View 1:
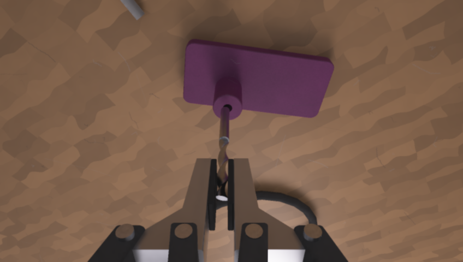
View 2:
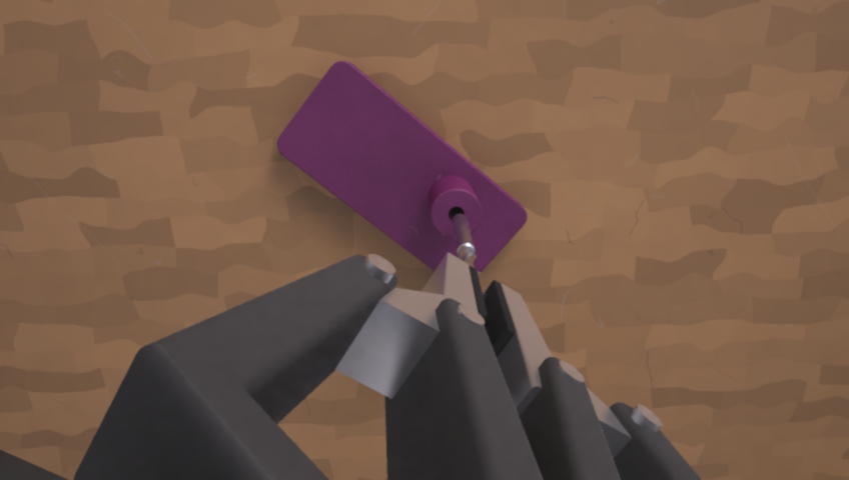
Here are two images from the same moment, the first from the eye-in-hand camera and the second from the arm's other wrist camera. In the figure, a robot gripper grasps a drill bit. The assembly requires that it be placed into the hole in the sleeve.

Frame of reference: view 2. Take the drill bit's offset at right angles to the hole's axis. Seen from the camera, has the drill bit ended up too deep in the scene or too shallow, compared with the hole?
Too deep
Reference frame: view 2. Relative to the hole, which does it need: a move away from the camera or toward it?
toward
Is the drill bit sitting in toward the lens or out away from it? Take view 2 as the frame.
out
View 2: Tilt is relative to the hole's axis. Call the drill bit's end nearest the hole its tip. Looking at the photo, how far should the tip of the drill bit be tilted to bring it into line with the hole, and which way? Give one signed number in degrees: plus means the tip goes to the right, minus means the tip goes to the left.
-1.9°
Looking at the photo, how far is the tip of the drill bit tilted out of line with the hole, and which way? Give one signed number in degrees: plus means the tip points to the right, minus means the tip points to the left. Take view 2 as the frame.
1.9°
